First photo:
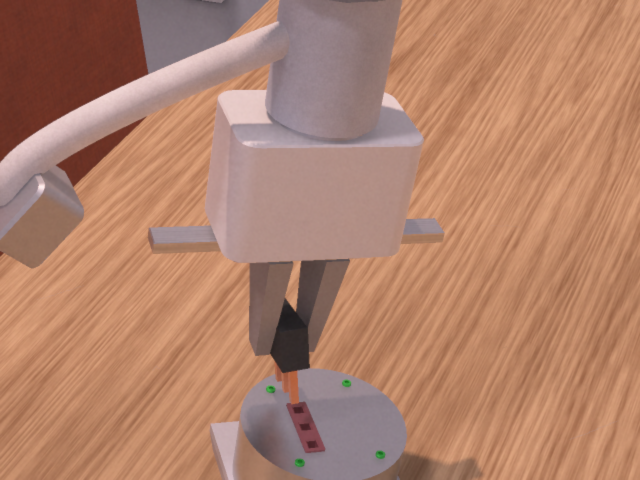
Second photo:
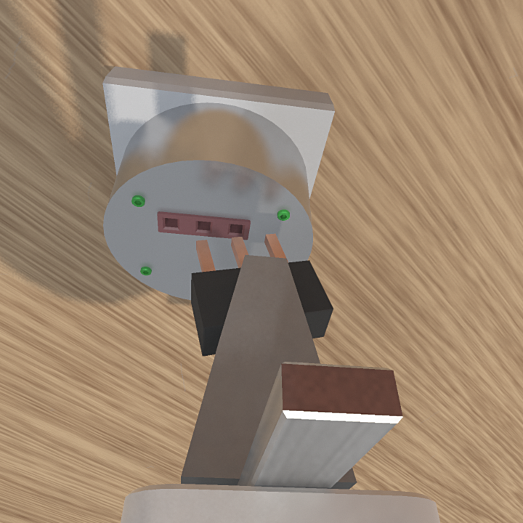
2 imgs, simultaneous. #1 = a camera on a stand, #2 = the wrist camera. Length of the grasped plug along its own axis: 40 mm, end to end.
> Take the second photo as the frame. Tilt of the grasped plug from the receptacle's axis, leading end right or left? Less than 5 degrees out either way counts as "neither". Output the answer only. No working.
Left
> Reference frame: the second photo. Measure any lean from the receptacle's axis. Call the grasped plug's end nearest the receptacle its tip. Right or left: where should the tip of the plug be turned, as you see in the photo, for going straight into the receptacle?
right
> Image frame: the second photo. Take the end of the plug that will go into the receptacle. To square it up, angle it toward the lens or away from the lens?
Toward the lens
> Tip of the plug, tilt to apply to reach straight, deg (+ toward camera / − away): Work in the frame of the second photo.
7°
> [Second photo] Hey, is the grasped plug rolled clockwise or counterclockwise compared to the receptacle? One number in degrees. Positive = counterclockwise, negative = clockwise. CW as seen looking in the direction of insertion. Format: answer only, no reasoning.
0
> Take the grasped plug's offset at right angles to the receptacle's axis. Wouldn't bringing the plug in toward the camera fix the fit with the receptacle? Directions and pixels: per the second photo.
No
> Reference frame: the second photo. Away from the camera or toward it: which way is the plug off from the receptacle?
toward
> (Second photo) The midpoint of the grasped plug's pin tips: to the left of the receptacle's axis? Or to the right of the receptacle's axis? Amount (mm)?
11.8 mm right
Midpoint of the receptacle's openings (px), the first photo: (305, 425)
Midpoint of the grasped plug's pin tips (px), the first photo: (287, 390)
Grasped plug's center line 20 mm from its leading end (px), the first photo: (284, 352)
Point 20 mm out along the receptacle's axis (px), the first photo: (311, 393)
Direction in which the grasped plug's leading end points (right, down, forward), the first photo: [0.04, 0.93, 0.35]
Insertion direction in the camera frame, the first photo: [-0.15, 0.83, 0.53]
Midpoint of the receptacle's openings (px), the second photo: (203, 227)
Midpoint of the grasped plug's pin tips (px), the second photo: (236, 241)
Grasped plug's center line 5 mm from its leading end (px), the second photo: (239, 250)
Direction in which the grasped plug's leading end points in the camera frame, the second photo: [-0.27, -0.68, 0.68]
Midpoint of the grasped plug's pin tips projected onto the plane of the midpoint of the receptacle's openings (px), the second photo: (237, 215)
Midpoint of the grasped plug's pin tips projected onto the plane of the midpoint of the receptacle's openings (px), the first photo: (283, 410)
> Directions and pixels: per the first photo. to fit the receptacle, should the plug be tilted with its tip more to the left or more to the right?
left
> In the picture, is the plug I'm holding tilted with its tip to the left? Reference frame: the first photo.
No
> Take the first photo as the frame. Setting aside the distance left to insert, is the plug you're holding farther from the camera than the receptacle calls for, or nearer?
Farther
